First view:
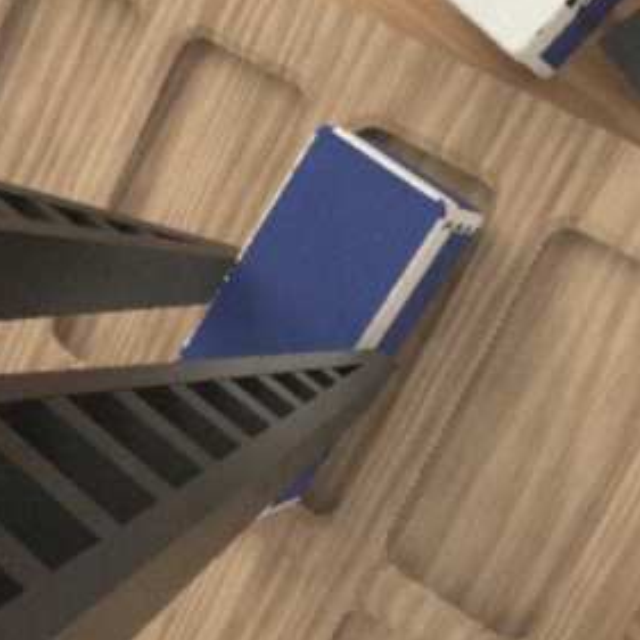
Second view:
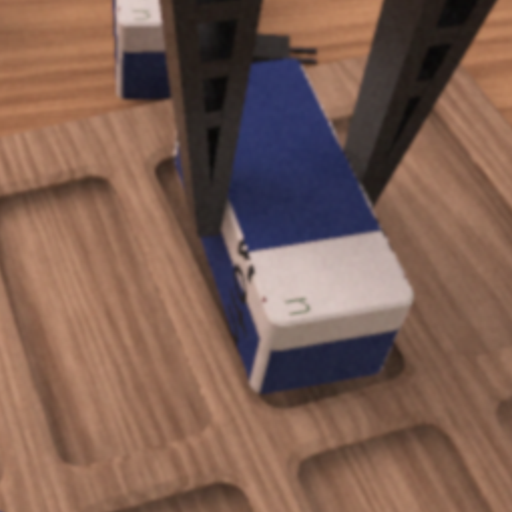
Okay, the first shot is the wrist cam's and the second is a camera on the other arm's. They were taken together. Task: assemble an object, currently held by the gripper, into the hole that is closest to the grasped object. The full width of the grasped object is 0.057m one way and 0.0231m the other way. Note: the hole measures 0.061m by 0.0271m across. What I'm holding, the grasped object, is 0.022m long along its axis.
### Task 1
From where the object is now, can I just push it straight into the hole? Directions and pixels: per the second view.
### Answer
No. Twist the object 6° counterclockwise, as seen from its rear end. Then guide it straight in.
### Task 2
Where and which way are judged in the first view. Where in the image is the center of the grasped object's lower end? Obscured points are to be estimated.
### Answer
[332, 324]
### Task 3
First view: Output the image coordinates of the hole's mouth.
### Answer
[343, 322]
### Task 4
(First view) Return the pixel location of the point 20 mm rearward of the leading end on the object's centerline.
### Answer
[284, 328]
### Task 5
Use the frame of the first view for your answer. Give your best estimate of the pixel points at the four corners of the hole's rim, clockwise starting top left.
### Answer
[358, 116], [504, 192], [328, 526], [197, 439]
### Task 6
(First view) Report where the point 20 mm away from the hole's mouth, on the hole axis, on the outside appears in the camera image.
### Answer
[296, 325]
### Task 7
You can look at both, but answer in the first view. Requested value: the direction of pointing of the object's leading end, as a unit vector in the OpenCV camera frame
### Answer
[0.39, 0.01, 0.92]
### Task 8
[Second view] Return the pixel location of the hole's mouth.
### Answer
[270, 255]
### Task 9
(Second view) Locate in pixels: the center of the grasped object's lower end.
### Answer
[269, 254]
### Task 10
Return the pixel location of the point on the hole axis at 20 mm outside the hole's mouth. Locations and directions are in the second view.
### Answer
[287, 184]
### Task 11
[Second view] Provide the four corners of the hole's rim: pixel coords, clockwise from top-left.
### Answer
[148, 157], [272, 129], [415, 371], [268, 412]
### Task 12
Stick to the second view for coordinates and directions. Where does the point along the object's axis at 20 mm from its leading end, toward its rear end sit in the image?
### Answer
[285, 182]
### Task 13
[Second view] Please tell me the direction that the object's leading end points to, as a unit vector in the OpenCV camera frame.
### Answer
[0.02, 0.60, 0.80]
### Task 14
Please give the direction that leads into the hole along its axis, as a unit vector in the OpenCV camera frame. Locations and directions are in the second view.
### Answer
[0.02, 0.60, 0.80]
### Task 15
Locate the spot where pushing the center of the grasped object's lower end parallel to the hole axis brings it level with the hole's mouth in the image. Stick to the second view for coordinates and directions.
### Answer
[267, 260]
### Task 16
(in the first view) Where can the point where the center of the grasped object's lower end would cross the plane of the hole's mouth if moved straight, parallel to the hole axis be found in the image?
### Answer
[335, 324]
